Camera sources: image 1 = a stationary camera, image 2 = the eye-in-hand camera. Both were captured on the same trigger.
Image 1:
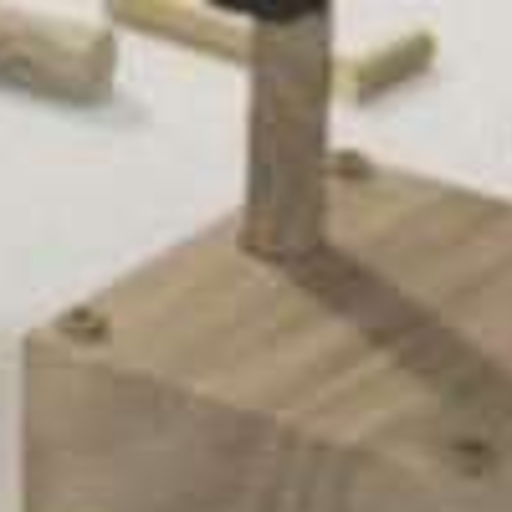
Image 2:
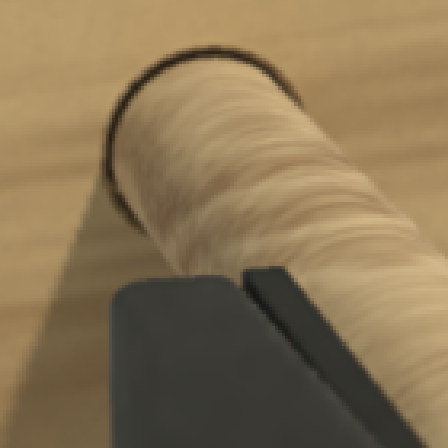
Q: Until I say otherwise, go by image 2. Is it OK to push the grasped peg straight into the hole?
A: Yes. It's lined up and straight, so guide it straight in.
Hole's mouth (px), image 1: (283,240)
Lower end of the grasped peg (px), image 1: (284,239)
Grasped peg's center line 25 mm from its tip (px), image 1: (290,60)
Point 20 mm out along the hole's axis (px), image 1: (289,97)
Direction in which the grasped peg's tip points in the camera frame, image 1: [0.01, 0.79, 0.61]
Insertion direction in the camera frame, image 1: [0.01, 0.80, 0.61]
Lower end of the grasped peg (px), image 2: (205,148)
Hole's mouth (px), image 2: (203,148)
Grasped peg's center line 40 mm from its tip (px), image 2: (423,411)
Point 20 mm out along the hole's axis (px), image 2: (298,261)
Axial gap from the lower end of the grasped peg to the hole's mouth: 0.2 mm
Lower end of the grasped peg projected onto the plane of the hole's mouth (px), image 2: (204,147)
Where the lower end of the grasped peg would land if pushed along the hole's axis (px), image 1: (283,240)
